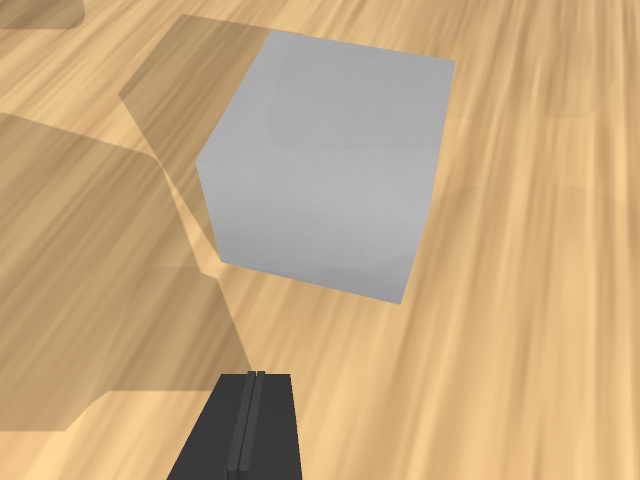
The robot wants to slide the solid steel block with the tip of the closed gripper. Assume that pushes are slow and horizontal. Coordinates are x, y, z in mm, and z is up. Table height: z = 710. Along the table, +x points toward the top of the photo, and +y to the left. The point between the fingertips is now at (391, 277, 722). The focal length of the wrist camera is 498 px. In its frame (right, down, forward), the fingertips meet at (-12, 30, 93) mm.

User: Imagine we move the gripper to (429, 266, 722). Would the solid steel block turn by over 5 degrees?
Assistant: No
